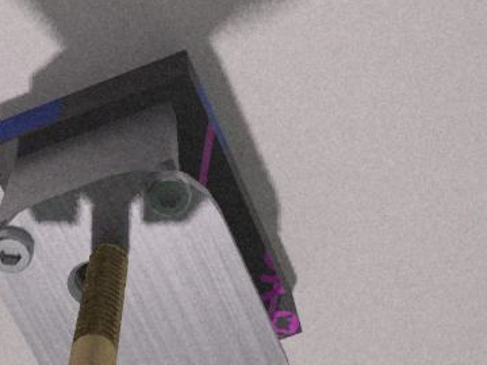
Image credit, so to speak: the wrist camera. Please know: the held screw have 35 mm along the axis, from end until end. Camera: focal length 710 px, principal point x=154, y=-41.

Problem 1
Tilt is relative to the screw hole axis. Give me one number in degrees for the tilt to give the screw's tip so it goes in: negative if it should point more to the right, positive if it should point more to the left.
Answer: +3°
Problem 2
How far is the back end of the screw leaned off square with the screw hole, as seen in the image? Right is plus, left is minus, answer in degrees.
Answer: -3°
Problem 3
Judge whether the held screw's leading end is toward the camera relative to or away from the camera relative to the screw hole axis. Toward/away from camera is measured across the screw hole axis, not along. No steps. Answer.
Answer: Toward
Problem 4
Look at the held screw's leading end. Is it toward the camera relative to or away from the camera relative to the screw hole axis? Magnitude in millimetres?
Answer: 5.6 mm toward
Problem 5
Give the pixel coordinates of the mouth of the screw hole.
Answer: x=95, y=284
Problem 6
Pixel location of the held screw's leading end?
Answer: x=109, y=259
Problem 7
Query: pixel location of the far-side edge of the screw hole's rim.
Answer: x=93, y=302
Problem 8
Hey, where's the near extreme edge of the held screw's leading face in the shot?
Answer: x=110, y=242
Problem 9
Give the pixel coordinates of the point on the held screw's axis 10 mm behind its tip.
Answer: x=101, y=308
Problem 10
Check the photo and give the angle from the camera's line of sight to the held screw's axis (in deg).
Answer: 38
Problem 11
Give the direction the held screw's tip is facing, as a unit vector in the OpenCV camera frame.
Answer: [0.05, -0.26, 0.96]
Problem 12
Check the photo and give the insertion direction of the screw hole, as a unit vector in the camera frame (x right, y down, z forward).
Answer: [0.00, -0.26, 0.97]
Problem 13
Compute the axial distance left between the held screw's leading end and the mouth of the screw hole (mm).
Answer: 1.3
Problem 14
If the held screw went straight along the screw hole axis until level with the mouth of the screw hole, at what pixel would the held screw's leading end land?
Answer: x=109, y=253
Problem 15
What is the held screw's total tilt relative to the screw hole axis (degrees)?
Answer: 3
